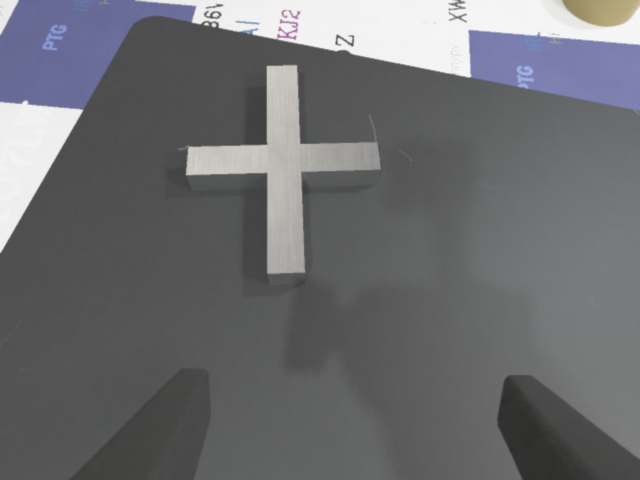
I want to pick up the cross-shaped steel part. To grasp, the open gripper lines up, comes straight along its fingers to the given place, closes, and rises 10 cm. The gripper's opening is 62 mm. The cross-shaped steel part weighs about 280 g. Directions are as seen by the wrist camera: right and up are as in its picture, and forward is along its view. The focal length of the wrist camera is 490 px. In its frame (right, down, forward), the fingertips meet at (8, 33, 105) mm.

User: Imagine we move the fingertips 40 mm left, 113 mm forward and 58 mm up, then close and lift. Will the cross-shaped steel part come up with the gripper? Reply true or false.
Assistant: true
